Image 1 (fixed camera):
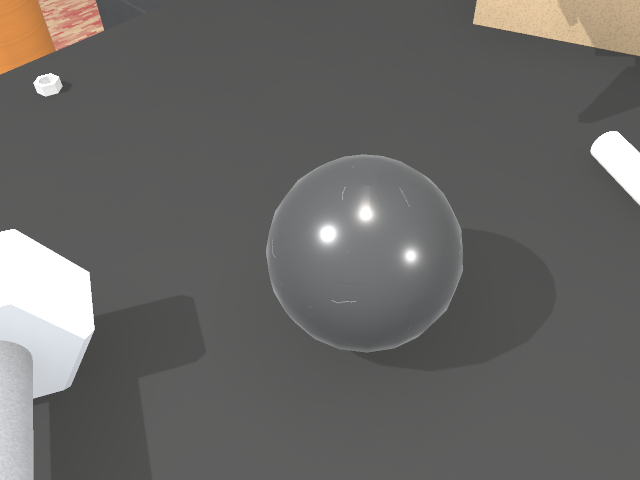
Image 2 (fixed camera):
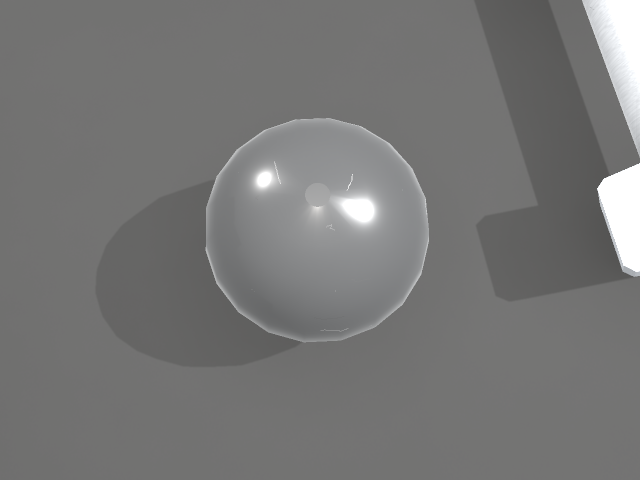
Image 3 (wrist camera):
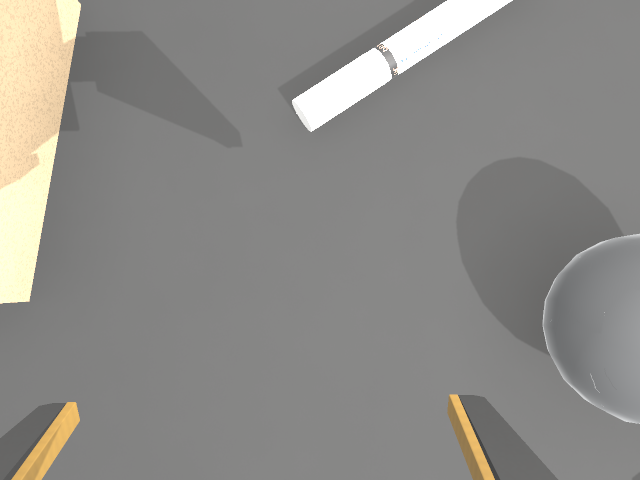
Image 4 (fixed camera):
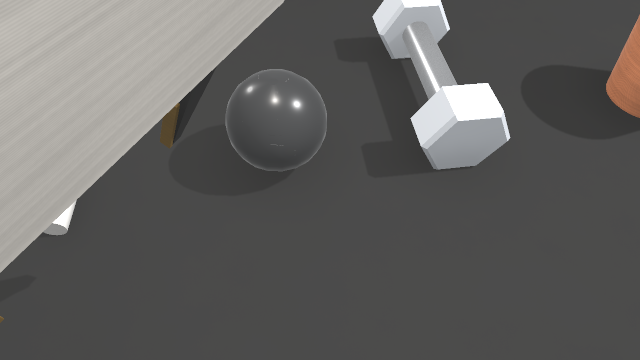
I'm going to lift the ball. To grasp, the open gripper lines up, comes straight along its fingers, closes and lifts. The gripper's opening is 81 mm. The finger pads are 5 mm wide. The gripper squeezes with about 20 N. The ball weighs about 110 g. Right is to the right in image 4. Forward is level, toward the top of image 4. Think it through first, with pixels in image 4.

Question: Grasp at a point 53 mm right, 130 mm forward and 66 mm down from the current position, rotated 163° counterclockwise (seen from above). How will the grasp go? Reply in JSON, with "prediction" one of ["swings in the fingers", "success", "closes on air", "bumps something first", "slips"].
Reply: Open fingertips: (226, 137) and (314, 80)
Their height above the table: 45 mm
Way in: clear.
The fingers overlap it by 25 mm from their tips.
Width at the pads: 67 mm
Once gripped, the pads press on it about 15° from head-on.
Weight: about 110 g
Center of mass: (277, 121)
The pads can hold that.
Answer: {"prediction": "success"}
